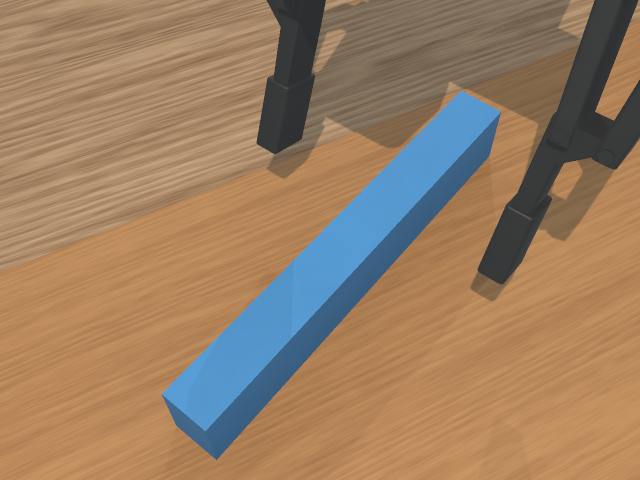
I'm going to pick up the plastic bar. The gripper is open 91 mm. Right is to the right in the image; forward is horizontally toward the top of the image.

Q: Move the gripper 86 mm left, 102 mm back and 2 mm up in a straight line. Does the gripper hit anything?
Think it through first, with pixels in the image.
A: Path of the gripper's tip: (382, 200) to (117, 461)
Height above the table: 29 mm to 31 mm
Nothing is in the way.
Answer: No
